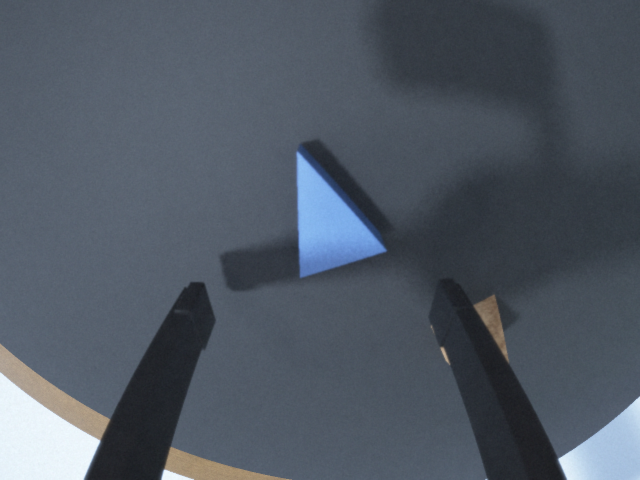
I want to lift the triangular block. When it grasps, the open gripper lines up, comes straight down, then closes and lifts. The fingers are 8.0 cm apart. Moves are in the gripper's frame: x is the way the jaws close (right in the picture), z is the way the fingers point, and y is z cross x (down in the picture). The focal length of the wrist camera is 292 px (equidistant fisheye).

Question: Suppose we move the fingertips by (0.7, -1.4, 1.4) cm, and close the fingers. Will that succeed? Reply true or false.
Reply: true

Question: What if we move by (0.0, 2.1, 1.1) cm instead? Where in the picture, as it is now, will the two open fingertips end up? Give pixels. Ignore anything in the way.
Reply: (228, 321) and (413, 318)

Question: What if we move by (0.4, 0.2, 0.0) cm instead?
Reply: (222, 306) and (441, 302)
